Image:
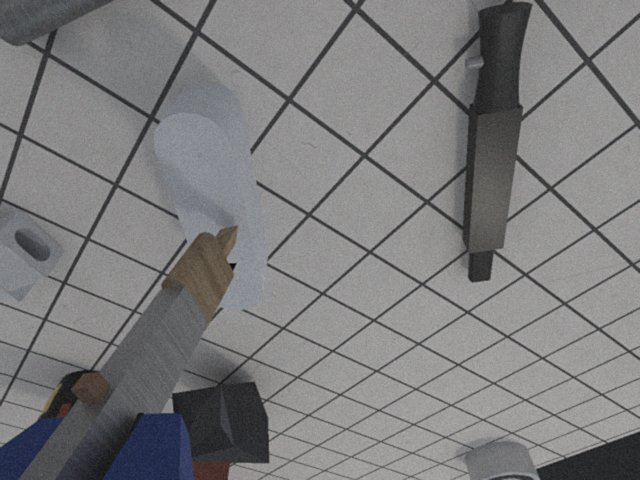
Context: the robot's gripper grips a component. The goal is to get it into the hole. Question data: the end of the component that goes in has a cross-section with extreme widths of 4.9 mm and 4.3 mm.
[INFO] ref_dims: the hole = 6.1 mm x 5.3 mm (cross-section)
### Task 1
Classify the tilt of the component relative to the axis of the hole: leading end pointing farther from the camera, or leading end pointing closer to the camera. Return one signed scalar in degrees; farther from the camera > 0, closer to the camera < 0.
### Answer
4.9
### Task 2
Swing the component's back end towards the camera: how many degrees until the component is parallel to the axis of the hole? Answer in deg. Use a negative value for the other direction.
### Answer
-4.9
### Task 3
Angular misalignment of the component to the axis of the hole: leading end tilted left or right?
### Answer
Right
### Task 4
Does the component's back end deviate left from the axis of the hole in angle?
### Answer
Yes
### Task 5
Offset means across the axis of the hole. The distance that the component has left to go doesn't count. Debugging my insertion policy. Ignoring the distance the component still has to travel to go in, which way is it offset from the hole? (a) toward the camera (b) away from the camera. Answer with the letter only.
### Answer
a
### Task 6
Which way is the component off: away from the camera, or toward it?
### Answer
toward
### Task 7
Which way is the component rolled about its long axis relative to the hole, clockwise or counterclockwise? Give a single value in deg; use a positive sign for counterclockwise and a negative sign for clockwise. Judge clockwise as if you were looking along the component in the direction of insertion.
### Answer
14.8
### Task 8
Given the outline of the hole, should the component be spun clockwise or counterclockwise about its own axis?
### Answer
Clockwise
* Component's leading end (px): [232, 231]
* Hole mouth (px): [227, 268]
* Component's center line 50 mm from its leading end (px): [119, 410]
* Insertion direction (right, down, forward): [-0.01, -0.65, 0.76]
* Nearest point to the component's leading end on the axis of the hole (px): [226, 271]
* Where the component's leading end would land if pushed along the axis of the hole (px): [233, 228]
